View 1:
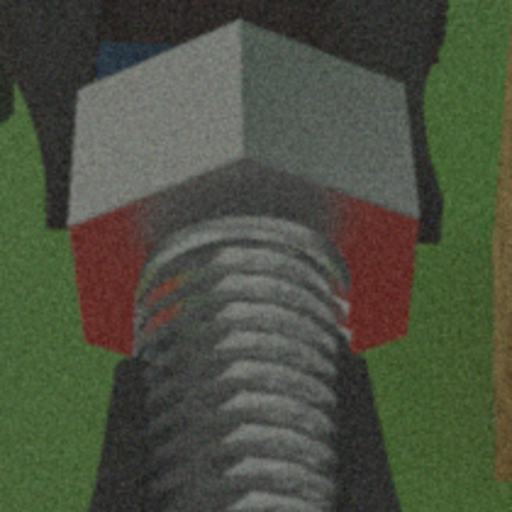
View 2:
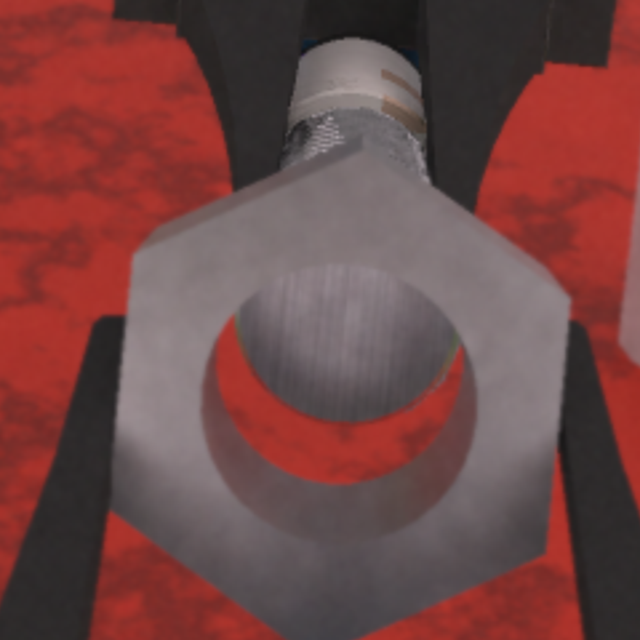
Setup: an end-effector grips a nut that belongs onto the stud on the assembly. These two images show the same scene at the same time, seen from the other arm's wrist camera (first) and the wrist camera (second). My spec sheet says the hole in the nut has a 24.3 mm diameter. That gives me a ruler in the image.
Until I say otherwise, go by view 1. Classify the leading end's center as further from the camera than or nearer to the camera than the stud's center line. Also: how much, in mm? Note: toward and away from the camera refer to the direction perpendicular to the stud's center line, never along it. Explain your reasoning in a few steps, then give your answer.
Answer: View 1: leading end at (245, 284), stud at (241, 294)
View 2: leading end at (339, 359), stud at (347, 316)
Let g be the gap along the axis, d the offset away from view 1's camera, and s the offset to the right in view 1
s ≈ 0.5 mm
In view 1 it looks 1.2 mm out along the axis: 0.74 g - 0.67 d = 1.2
In view 2 it looks 4.2 mm out along the axis: 0.26 g + 0.96 d - 0.08 s = 4.2
Solving: g = 4.5 mm, d = 3.2 mm
So: 3.2 mm further

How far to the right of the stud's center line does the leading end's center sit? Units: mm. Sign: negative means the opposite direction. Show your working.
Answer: Leading end at (245, 284), stud at (241, 294)
Gap along the axis ≈ 4.5 mm
Pushed straight on, it lands at (245, 313)
Its miss has a component of 4.2 px to the right
Scale that way ≈ 8.98 px/mm
Offset = 4.2 / 8.98 = 0.5 mm
So: 0.5

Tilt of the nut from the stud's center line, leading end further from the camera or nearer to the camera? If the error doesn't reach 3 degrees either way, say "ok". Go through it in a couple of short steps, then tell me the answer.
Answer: Leading end at (245, 284)
20 mm back along its center line: (242, 152)
If it were straight, that would be at (242, 163)
The difference has a component of 12.0 px nearer to the camera
At about 5.96 px/mm, that's 12.0 / 5.96 = 2.0 mm
Its back end leans asin(2.0 / 20) = 6° that way, so its leading end points further from the camera
So: further
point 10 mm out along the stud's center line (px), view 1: (239, 229)
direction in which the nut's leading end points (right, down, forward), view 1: [0.02, 0.71, -0.70]
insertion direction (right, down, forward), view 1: [0.02, 0.64, -0.77]
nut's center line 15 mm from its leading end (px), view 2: (339, 391)
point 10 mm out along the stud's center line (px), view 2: (347, 344)
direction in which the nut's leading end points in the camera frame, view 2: [0.01, 0.04, 1.00]
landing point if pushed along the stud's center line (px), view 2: (339, 346)
